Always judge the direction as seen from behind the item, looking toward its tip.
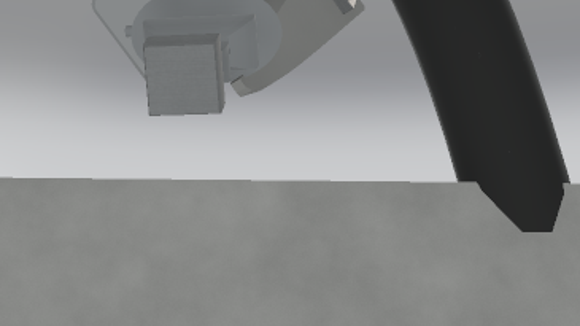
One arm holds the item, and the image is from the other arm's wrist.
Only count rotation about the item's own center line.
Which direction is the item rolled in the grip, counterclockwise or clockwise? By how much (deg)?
Counterclockwise, 31 deg
